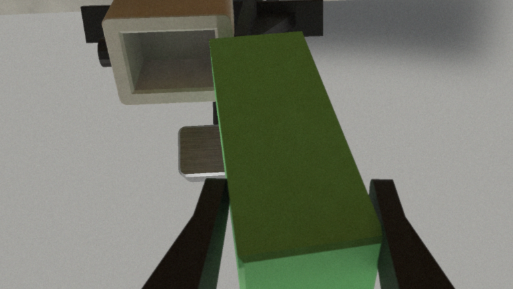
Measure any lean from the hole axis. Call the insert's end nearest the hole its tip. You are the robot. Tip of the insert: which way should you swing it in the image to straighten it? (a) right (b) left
a
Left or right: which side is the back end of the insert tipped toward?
Right
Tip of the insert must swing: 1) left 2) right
2
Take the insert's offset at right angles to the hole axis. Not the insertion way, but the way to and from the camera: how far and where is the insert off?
6 mm too close to the camera
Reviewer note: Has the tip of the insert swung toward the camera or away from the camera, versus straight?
The tip has swung 4° toward the camera.
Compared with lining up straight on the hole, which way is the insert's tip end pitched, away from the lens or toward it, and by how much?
Toward the lens, 4°
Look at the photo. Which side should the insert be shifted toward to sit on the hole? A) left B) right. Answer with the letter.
A
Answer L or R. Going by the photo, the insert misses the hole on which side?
R
